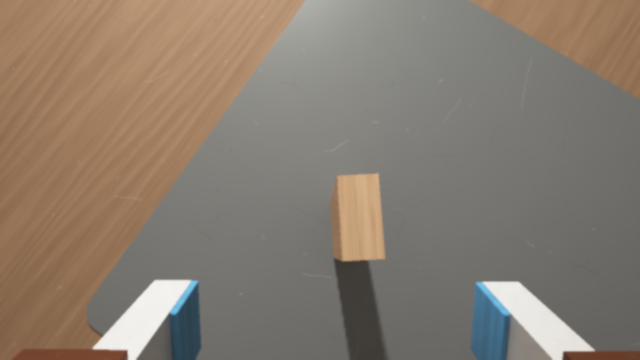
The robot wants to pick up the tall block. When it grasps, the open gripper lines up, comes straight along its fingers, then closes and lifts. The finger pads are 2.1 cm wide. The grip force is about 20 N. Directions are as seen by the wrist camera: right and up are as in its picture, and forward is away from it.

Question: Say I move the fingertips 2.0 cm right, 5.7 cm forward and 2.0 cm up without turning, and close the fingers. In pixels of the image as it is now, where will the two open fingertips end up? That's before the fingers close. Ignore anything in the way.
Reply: (284, 225) and (472, 226)

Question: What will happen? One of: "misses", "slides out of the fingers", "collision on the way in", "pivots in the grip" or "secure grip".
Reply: secure grip

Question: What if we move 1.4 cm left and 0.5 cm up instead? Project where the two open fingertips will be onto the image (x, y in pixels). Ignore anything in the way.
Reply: (152, 296) and (425, 298)

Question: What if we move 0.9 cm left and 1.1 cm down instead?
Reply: (168, 351) and (441, 352)

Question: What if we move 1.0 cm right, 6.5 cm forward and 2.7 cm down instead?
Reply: (263, 328) and (443, 329)

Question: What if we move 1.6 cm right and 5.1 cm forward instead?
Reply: (273, 275) and (467, 276)

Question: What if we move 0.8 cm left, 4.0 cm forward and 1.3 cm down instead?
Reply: (207, 316) and (414, 317)

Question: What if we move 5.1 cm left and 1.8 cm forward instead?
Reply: (65, 297) and (303, 298)

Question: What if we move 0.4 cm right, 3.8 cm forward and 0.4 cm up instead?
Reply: (238, 273) and (447, 274)

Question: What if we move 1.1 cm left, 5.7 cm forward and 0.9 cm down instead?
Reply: (212, 293) and (400, 294)
